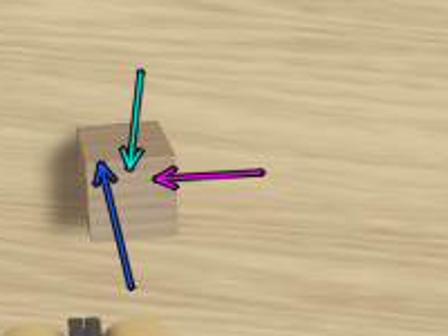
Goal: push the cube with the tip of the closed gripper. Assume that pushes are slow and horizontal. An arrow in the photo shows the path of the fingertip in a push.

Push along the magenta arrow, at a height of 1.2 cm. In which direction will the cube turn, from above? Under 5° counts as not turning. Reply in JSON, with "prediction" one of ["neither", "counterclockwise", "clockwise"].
{"prediction": "neither"}
